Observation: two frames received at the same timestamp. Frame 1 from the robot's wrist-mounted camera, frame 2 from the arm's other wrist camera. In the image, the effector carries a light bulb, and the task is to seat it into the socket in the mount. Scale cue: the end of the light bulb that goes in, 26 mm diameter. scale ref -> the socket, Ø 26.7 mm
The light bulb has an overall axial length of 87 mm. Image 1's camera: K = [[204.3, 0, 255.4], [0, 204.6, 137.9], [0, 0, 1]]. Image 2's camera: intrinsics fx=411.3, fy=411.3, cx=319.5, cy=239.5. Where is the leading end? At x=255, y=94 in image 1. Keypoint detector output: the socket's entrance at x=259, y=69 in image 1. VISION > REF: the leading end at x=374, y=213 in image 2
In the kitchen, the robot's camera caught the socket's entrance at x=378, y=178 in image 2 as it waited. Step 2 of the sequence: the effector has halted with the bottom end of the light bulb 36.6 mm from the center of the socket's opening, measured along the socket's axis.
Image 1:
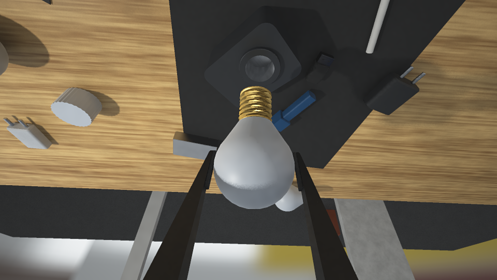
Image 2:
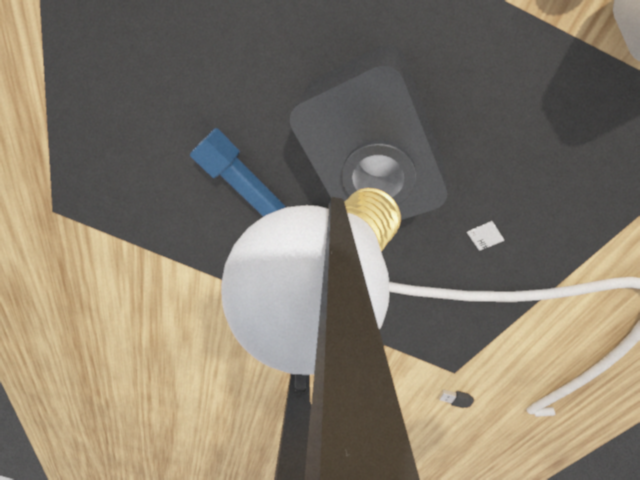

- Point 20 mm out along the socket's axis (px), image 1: x=259, y=82
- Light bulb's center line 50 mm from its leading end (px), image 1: x=254, y=154
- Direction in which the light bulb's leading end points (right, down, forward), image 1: [0.02, -0.94, 0.34]
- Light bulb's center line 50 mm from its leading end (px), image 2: x=319, y=273
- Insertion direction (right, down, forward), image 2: [0.17, -0.61, 0.77]
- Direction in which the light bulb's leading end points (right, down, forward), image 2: [0.50, -0.48, 0.72]
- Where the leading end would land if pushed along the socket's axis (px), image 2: x=379, y=173
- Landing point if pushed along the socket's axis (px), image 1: x=256, y=69

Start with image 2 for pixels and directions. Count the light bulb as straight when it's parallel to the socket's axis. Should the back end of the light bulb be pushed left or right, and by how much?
Right, 20°

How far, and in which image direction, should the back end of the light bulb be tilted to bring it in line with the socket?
20° to the right

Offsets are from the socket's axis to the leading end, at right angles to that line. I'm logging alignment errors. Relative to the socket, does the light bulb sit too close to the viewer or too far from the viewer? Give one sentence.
It sits too close to the viewer.

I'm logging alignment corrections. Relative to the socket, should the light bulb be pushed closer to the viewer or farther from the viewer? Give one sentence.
It should be pushed farther from the viewer.

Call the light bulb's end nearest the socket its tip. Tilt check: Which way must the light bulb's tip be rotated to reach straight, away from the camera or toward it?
The tip must be rotated 4° toward the camera.

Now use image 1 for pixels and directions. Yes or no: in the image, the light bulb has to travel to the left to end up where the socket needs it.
No

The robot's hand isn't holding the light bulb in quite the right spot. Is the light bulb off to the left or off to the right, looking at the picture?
It's off to the left.
